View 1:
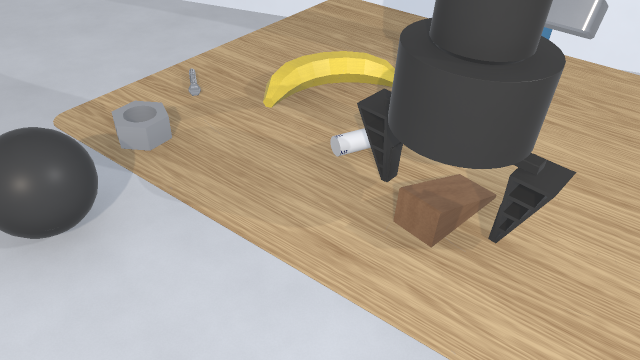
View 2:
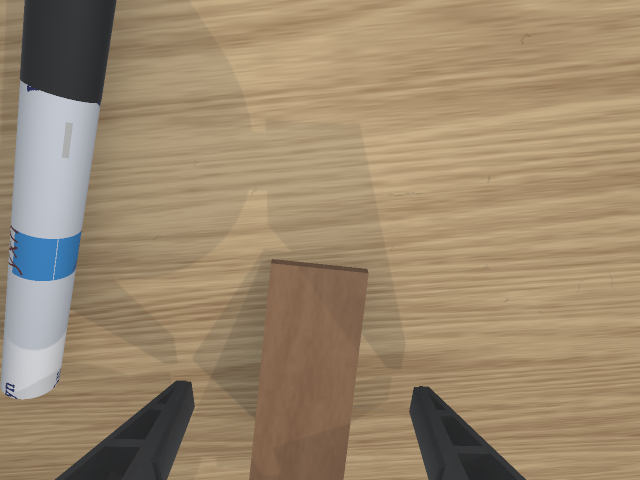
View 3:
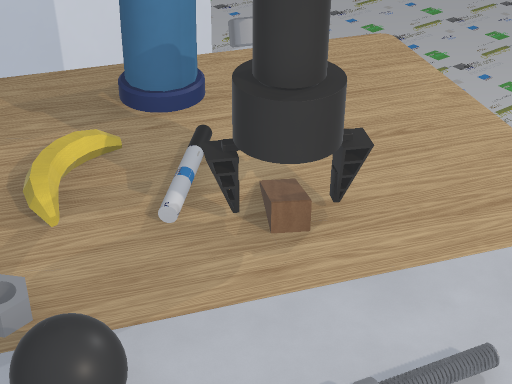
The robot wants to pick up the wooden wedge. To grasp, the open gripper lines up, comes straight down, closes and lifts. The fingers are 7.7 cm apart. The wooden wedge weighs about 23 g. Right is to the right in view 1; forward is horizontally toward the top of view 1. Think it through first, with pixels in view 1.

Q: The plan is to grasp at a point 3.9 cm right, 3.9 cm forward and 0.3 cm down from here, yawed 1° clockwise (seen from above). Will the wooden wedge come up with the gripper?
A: Open fingertips: (436, 153) and (531, 200)
Their height above the table: 0.6 cm
Way in: clear.
Between the pads: nothing. They close 0.9 cm to the side of it.
Answer: No
